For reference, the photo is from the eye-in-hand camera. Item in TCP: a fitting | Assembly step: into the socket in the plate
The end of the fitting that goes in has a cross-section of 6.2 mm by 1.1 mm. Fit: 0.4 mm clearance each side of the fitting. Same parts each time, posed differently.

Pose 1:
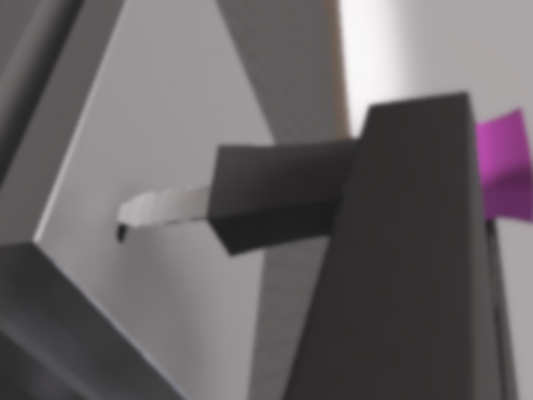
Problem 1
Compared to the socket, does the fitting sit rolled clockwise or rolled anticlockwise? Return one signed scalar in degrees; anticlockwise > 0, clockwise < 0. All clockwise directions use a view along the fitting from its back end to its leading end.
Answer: 2
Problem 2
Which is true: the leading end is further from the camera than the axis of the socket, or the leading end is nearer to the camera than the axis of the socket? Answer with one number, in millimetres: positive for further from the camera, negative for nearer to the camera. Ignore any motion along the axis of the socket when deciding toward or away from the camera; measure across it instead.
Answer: -1.9

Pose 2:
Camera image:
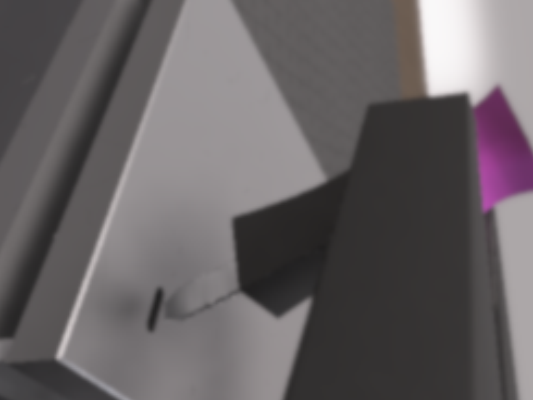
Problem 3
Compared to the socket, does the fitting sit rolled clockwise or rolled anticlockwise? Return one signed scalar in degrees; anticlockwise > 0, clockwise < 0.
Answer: 0
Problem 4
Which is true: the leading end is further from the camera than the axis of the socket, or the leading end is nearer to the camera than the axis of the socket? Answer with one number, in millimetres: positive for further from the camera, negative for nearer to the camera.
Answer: -1.2

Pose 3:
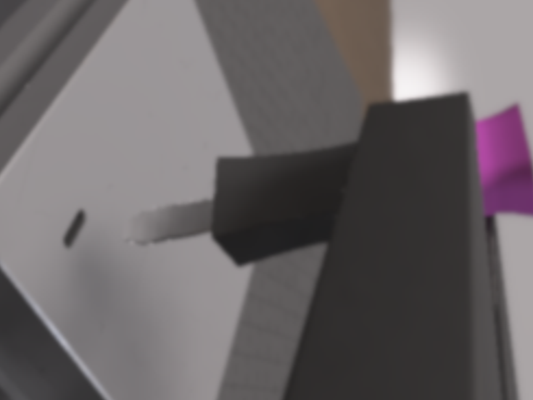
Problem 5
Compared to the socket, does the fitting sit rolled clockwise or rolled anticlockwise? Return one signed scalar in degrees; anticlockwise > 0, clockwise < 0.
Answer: 17
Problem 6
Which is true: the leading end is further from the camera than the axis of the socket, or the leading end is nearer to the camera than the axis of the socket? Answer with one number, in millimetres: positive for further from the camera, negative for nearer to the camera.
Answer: -4.0

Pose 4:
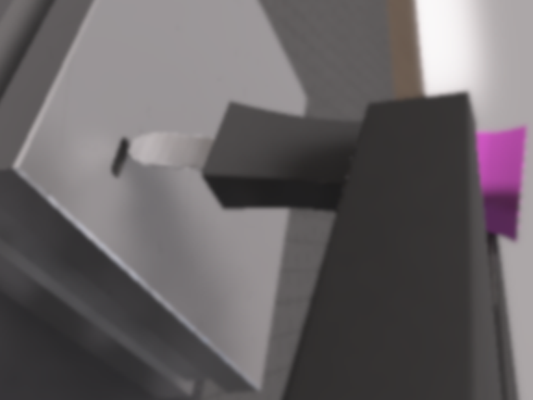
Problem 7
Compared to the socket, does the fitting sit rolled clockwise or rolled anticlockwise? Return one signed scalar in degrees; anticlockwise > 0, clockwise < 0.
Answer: 4
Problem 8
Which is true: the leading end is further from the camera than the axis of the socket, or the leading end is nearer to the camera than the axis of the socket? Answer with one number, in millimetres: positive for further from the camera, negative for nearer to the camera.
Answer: 1.4

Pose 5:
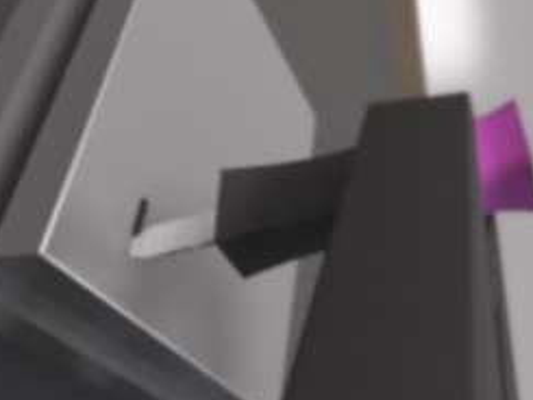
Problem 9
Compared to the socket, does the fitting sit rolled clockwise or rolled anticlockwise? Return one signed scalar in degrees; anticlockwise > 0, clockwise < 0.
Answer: -4
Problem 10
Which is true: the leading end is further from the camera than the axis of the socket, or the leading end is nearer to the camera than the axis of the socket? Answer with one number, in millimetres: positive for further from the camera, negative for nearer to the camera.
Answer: -3.1

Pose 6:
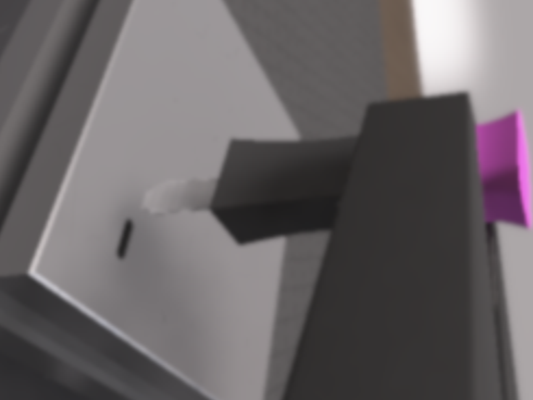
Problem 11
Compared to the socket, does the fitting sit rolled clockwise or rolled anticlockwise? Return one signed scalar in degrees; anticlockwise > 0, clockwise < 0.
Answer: -2
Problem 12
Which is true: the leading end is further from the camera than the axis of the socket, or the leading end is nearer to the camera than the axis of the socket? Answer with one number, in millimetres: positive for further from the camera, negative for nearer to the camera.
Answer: -3.8
